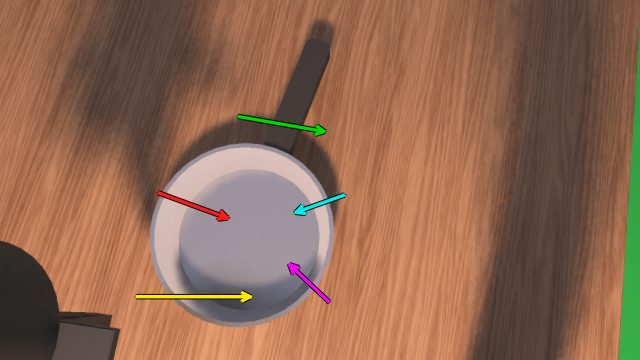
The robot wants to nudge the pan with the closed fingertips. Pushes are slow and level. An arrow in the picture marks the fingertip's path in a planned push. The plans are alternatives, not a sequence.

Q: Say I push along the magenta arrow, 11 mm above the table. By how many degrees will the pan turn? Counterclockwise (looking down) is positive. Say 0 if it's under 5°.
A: 0

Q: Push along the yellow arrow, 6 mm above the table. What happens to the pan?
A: It slides, and turns counterclockwise by about 35° (seen from above).
